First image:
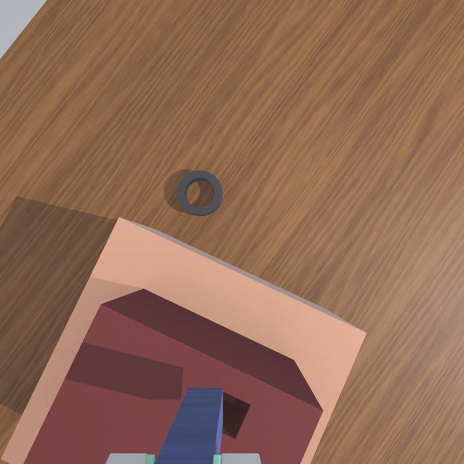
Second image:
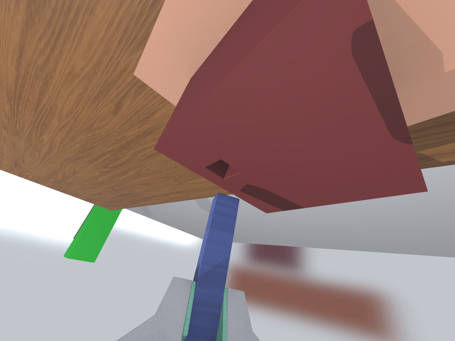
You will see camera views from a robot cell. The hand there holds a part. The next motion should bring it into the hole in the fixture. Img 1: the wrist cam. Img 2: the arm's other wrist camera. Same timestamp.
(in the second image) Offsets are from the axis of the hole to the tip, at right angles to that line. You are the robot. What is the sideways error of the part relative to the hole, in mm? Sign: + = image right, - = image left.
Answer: +4.3 mm

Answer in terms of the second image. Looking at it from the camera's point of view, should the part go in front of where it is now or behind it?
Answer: front

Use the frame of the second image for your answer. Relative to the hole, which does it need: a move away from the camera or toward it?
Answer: toward

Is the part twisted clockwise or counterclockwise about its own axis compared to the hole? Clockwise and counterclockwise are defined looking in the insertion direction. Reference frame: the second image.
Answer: Counterclockwise

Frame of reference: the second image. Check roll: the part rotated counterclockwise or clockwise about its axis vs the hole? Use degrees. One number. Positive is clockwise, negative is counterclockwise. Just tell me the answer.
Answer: -25.0

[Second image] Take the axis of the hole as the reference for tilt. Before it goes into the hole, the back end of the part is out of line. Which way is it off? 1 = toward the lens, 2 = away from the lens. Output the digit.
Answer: 2

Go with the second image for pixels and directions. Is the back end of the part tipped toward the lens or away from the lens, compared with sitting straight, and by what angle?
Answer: Away from the lens, 3.0°

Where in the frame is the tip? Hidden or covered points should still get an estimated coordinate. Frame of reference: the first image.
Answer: [205, 405]

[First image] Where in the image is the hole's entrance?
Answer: [225, 414]

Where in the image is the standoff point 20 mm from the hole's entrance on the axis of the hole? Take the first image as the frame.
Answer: [224, 450]

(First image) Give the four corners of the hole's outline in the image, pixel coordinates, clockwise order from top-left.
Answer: [217, 389], [250, 405], [234, 439], [201, 423]

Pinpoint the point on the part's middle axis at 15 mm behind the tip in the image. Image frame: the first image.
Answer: [199, 428]

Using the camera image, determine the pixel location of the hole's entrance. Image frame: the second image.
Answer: [222, 170]

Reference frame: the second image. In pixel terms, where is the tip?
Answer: [225, 198]

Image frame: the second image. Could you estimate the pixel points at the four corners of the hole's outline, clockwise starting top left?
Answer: [205, 167], [221, 159], [240, 172], [223, 179]

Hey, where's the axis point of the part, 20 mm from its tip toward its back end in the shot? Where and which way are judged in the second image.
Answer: [216, 245]

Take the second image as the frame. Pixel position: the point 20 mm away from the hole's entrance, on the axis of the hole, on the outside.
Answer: [211, 213]

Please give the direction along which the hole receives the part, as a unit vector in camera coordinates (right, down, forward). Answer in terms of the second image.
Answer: [0.18, -0.84, 0.51]

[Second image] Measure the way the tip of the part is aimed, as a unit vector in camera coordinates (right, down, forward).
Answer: [0.19, -0.87, 0.46]

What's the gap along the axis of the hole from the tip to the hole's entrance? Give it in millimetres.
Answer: 9.6 mm

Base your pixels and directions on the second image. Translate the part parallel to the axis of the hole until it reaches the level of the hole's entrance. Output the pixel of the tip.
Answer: [229, 180]

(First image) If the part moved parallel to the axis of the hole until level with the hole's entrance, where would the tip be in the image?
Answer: [208, 392]

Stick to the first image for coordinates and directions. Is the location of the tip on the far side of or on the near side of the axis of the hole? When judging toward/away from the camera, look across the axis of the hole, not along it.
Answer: Near side

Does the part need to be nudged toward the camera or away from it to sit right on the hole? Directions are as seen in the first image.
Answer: Away from it
